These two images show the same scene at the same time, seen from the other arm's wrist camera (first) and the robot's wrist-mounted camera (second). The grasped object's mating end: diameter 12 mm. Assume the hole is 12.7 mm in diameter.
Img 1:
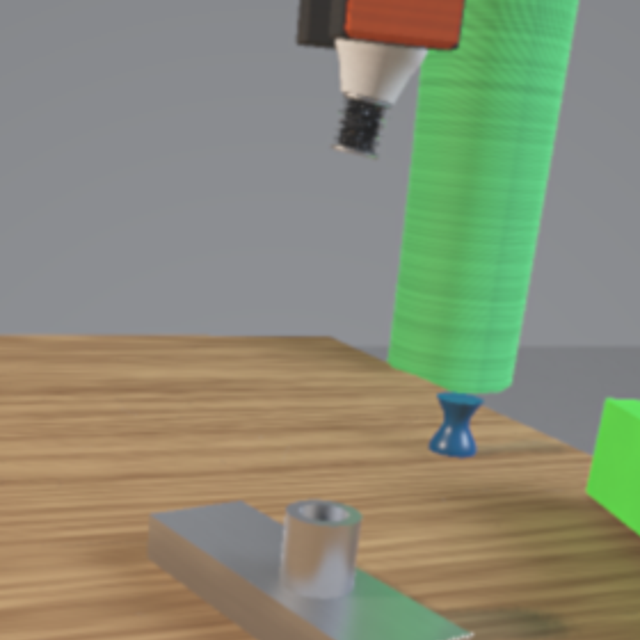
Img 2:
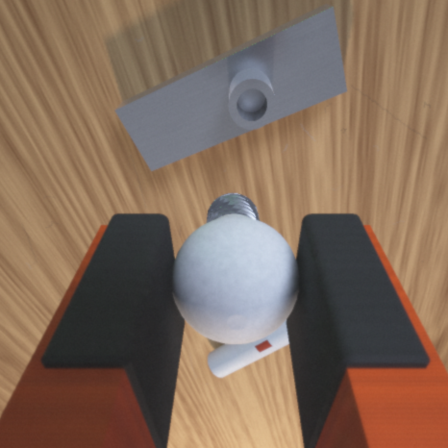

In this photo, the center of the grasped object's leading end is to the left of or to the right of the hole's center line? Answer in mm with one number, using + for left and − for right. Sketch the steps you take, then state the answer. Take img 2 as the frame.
Leading end at [232, 216], hole at [252, 105]
Gap along the axis ≈ 85.4 mm
Pushed straight in, it lands at [233, 105]
Its miss has a component of 18.1 px left
Scale that way ≈ 2.4 px/mm
Offset = 18.1 / 2.4 = 7.5 mm
=> 7.5
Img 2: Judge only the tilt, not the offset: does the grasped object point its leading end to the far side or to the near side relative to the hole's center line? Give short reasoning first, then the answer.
Leading end at [232, 216]
30 mm back along its center line: [236, 297]
If it were straight, that would be at [231, 317]
The difference has a component of 17.7 px to the near side
At about 4.25 px/mm, that's 17.7 / 4.25 = 4.2 mm
Its tail end leans asin(4.2 / 30) = 8° that way, so its leading end points to the far side
=> Far side
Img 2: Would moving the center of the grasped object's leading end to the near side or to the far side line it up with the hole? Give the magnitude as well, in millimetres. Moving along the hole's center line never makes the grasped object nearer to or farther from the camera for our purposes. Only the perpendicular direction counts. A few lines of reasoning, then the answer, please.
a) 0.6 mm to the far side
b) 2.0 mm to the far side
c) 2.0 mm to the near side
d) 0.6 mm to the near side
Img 2: leading end at [232, 216], hole at [252, 105]
Img 1: leading end at [354, 153], hole at [324, 512]
Let g be the gap along the axis, d the offset away from img 2's camera, and s the offset to the right in img 2
s ≈ -7.5 mm
In img 2 it looks 21.9 mm out along the axis: 0.27 g + 0.96 d + 0.08 s = 21.9
In img 1 it looks 82.9 mm out along the axis: 0.94 g - 0.12 d - 0.31 s = 82.9
Solving: g = 85.6 mm, d = -0.6 mm
=> a
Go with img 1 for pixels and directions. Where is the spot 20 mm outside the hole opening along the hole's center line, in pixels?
[332, 437]
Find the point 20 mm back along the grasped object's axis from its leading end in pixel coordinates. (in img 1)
[376, 59]
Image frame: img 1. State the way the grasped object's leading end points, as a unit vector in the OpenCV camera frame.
[-0.23, 0.89, 0.39]
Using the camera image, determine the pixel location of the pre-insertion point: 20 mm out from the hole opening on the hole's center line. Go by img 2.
[254, 121]
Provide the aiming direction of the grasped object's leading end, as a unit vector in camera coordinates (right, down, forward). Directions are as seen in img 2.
[-0.03, -0.56, 0.83]
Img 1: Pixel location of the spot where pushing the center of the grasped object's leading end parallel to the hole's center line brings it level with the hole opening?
[317, 502]
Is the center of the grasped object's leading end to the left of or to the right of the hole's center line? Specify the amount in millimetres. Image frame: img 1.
Left, 2.1 mm
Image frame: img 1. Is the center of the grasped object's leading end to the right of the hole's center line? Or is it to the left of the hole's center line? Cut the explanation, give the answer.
Left
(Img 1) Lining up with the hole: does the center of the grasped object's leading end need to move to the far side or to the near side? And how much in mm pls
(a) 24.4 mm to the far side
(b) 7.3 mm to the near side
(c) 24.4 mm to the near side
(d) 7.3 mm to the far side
b
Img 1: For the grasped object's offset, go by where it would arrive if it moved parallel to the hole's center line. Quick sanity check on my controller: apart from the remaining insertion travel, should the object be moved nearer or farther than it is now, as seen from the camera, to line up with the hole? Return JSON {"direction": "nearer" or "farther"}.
{"direction": "nearer"}
